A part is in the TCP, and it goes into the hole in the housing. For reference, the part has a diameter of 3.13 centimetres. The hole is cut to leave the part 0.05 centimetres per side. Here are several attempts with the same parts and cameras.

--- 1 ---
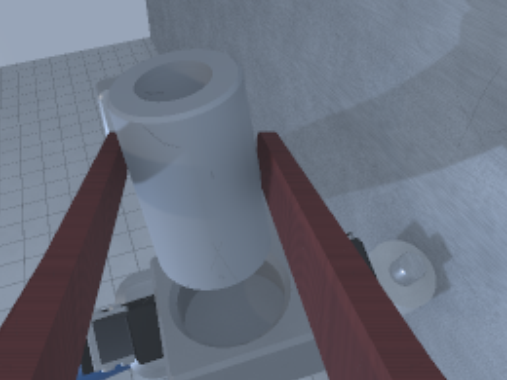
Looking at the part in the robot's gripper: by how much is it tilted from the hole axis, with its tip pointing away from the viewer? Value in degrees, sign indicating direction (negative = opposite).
1

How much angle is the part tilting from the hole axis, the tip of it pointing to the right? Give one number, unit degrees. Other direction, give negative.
-2

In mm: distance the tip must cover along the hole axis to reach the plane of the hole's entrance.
20.6 mm

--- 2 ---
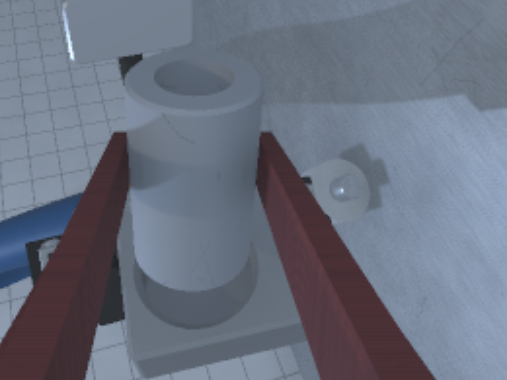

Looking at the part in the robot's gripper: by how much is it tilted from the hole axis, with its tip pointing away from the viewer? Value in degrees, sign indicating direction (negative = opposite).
-14

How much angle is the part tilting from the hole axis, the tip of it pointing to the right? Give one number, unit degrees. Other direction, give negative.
-8

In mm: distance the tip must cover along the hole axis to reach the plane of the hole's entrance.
12.0 mm

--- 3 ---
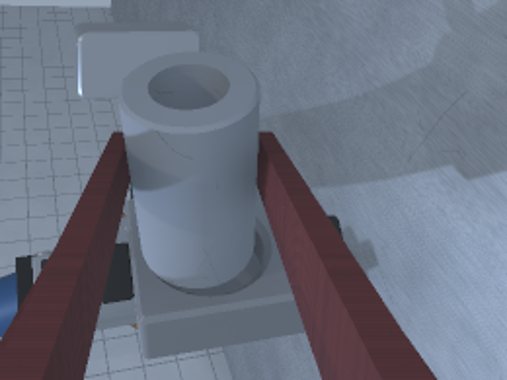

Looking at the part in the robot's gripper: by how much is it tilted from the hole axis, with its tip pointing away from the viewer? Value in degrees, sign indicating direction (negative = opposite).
4

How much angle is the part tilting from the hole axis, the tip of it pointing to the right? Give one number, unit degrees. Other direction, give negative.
2

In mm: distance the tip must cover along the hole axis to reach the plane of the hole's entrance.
3.5 mm

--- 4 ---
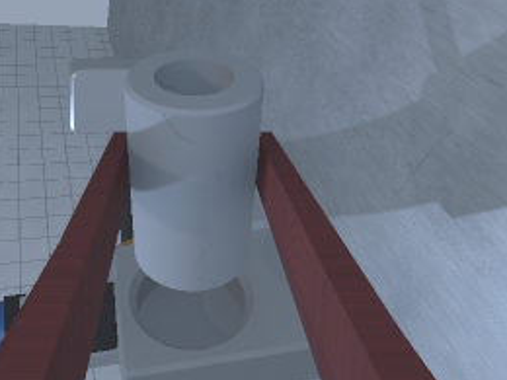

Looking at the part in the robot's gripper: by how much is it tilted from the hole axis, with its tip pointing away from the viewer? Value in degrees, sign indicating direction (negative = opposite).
0

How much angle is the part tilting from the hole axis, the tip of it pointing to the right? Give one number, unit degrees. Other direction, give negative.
0

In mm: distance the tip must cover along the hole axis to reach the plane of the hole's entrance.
19.6 mm

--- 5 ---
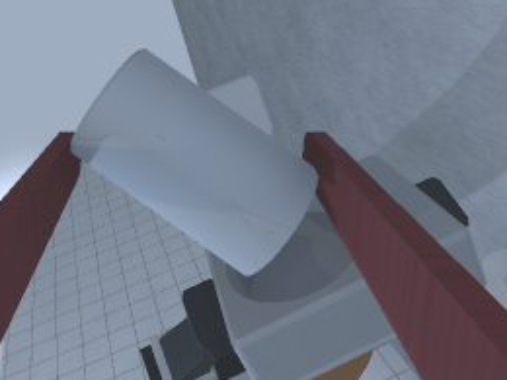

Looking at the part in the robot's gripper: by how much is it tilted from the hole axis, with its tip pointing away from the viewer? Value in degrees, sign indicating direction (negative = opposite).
-17

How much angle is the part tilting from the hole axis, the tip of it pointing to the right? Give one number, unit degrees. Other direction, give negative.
29

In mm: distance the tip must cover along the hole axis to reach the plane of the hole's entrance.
10.3 mm
